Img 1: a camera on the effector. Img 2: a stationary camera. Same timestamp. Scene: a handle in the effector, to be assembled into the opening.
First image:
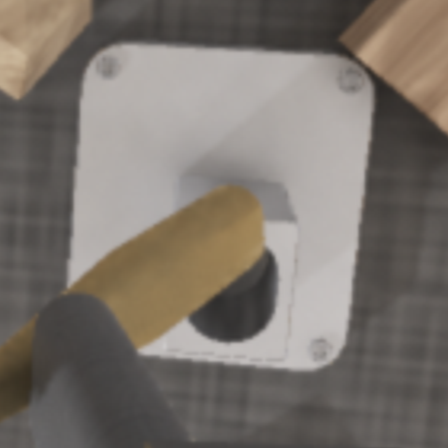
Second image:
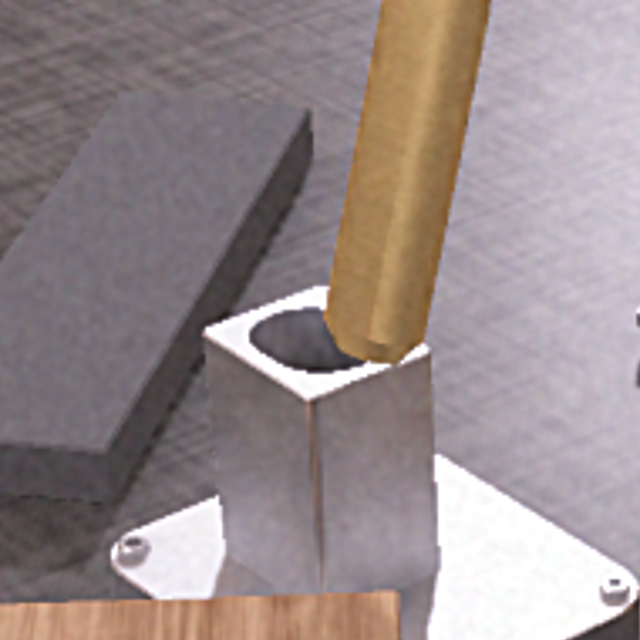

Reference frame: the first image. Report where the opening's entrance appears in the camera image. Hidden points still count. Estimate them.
[230, 288]
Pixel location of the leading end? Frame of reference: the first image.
[239, 222]
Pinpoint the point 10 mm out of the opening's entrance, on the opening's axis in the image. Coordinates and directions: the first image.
[231, 301]
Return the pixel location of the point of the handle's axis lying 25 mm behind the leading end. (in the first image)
[194, 253]
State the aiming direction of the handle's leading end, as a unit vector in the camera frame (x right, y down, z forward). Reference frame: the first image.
[0.53, -0.22, 0.82]
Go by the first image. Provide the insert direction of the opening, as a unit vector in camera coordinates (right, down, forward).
[0.22, -0.22, 0.95]
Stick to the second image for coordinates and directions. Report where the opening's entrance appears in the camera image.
[316, 339]
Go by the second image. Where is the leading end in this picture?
[368, 354]
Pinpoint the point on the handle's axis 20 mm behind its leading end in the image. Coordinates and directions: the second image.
[393, 225]
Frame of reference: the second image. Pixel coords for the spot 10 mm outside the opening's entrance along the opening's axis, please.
[311, 280]
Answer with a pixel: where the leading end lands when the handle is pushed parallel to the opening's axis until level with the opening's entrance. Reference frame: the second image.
[369, 374]
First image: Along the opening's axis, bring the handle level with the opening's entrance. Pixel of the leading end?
[238, 219]
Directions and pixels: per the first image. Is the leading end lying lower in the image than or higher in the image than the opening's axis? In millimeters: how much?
13.6 mm higher
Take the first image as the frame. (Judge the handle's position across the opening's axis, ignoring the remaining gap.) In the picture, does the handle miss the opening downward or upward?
It misses upward in the picture.
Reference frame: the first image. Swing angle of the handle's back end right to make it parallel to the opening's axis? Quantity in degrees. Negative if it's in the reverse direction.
+19
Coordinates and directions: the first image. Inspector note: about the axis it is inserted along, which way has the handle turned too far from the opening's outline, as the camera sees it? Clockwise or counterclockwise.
counterclockwise
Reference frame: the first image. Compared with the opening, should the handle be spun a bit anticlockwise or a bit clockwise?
clockwise
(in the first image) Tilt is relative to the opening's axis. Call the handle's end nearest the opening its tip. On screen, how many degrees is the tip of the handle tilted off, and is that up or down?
2°, up
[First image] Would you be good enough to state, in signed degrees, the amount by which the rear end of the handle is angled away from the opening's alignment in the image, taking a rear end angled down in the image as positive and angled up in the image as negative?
+2°
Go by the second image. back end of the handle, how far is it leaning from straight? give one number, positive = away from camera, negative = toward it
+13°
